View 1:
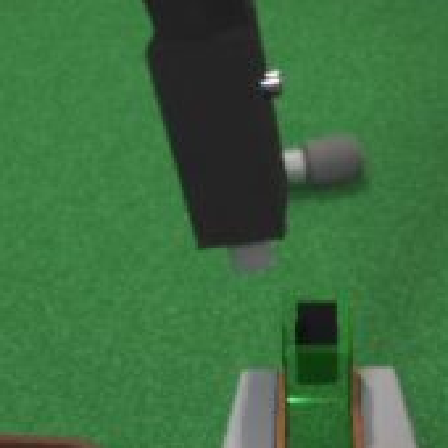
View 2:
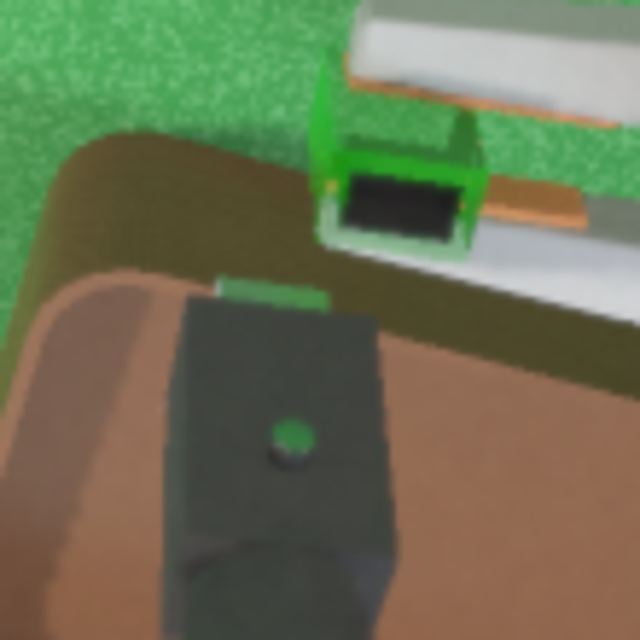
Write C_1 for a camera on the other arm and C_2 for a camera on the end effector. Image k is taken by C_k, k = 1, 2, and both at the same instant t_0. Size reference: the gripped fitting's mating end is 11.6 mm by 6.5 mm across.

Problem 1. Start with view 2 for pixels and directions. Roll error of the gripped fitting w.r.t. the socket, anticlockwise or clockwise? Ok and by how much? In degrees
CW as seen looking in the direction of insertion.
1° clockwise

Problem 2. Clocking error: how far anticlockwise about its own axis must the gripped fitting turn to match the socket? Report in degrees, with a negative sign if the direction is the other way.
1

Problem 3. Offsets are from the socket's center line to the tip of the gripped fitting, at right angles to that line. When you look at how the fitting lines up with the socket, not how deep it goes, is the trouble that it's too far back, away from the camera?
Yes

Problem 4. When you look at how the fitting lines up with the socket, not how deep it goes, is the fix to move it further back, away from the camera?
No

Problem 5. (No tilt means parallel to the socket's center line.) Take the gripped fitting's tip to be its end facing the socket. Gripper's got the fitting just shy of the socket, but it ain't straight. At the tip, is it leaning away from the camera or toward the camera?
Toward

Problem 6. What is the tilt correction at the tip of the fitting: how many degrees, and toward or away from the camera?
8° away from the camera
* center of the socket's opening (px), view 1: [316, 322]
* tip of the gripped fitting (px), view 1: [254, 253]
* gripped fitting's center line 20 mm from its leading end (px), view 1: [230, 149]
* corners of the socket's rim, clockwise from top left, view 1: [296, 301], [336, 301], [339, 344], [295, 345]
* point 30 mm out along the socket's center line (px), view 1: [313, 154]
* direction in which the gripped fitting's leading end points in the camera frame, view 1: [0.17, 0.80, 0.58]
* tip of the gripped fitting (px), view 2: [267, 307]
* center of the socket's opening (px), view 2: [401, 207]
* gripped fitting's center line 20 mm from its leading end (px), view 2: [271, 439]
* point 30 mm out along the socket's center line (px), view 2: [424, 368]
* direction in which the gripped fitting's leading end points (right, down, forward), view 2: [-0.01, -0.72, 0.70]
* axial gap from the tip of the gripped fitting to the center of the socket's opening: 5.9 mm
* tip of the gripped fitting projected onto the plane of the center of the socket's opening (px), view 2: [266, 277]
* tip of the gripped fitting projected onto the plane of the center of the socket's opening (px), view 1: [256, 281]
